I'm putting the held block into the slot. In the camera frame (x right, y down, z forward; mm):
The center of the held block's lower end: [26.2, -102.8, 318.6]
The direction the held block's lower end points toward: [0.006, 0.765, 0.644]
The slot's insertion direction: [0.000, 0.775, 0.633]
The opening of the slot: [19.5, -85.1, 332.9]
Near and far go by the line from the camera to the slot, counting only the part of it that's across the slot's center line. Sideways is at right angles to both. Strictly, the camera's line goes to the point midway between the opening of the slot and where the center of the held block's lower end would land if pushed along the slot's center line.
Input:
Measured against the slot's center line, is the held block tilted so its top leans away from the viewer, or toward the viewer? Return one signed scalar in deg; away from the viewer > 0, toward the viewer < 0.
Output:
-1
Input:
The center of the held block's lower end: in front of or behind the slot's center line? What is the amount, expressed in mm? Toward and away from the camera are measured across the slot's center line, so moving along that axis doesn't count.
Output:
0.6 mm behind
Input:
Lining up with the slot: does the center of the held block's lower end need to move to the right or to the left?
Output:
Left
